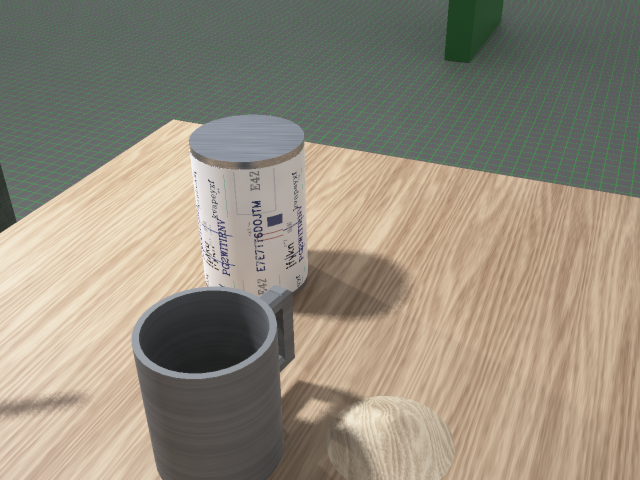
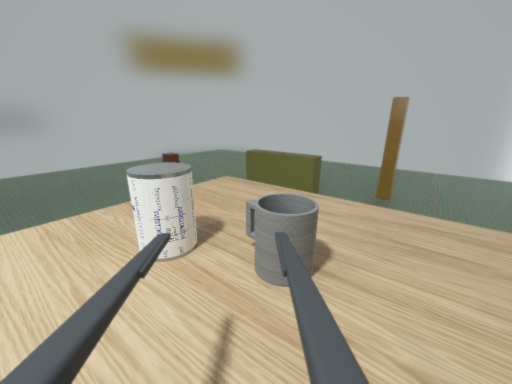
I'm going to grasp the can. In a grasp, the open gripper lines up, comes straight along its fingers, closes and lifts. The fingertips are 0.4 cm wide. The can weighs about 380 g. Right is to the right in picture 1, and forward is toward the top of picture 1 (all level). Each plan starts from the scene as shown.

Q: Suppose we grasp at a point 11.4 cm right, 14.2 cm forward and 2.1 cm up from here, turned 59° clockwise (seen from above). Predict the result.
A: The fingers miss it, and close on air.

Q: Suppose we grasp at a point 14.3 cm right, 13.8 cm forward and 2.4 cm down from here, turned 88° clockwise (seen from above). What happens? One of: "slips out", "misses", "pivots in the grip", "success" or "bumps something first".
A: bumps something first

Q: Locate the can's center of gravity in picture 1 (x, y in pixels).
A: [252, 211]

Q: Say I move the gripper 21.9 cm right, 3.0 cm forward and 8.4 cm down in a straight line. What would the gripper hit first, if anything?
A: The mug
